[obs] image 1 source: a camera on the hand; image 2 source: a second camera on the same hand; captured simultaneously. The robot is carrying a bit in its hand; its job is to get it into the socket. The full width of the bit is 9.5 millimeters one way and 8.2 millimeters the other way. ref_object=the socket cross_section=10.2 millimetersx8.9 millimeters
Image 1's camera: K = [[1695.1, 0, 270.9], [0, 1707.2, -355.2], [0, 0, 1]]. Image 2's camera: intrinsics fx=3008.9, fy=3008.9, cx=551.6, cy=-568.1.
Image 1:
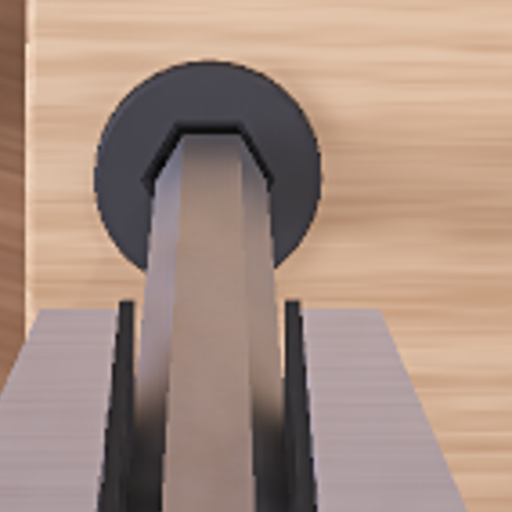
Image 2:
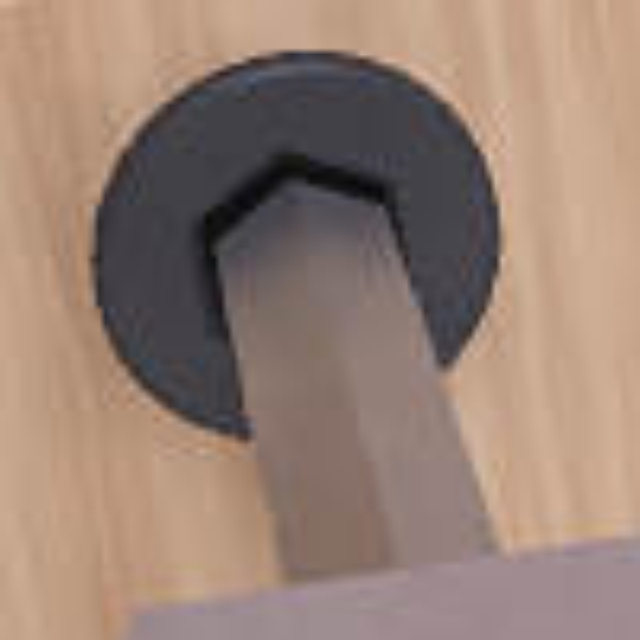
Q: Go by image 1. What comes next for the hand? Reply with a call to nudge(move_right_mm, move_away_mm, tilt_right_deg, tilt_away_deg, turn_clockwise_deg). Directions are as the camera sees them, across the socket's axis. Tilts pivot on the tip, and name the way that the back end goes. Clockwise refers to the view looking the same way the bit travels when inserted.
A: nudge(-0.3, 0.1, 0, 0, 0)
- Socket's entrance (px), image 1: (208, 180)
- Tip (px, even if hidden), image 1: (211, 179)
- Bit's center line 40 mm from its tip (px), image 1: (209, 406)
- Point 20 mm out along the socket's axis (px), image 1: (206, 276)
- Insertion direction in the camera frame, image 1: [-0.03, -0.04, 1.00]
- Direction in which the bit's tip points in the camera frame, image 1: [-0.03, -0.04, 1.00]
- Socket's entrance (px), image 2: (301, 258)
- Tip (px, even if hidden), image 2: (305, 264)
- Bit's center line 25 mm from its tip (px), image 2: (383, 546)
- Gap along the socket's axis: 0.2 mm
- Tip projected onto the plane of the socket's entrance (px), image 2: (304, 263)
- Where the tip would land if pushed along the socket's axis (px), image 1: (211, 178)
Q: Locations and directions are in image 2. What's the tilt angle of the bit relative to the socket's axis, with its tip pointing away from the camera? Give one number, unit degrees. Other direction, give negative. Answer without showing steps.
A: 0
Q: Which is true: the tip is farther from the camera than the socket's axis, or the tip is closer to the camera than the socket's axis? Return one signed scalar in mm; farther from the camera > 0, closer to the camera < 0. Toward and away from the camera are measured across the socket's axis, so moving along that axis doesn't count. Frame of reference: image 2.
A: +0.3
